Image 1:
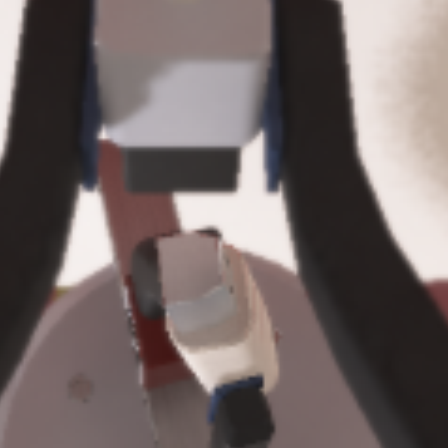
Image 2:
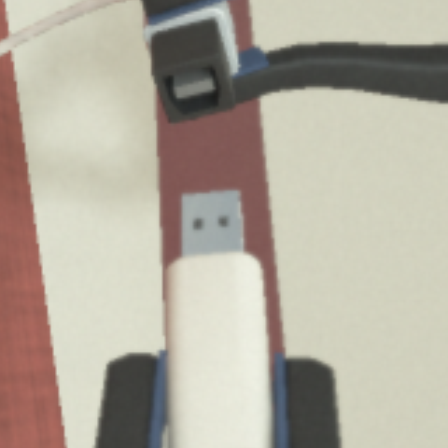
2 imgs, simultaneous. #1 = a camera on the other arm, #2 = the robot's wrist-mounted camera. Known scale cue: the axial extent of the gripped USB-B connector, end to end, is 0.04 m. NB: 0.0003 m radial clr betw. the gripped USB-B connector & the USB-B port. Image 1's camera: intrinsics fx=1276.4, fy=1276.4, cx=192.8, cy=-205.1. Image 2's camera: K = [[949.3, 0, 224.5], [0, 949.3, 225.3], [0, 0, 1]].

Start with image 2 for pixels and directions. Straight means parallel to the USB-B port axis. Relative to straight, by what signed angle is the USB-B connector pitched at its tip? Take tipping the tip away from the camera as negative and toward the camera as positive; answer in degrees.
+11°

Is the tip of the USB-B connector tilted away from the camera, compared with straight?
No

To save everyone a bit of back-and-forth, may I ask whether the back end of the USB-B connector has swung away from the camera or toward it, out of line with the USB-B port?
Away

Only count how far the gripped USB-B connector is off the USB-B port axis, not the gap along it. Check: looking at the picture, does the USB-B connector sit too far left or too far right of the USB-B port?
Too far right

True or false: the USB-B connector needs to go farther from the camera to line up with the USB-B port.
False

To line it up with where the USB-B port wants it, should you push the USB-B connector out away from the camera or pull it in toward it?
Pull in

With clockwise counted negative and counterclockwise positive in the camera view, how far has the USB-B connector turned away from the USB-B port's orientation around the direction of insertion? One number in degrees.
-8°

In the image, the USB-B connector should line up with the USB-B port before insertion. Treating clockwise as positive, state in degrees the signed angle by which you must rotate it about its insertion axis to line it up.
-8°

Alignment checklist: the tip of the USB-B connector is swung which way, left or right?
right

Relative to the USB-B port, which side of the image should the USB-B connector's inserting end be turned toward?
Left

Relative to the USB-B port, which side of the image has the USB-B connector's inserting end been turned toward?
Right
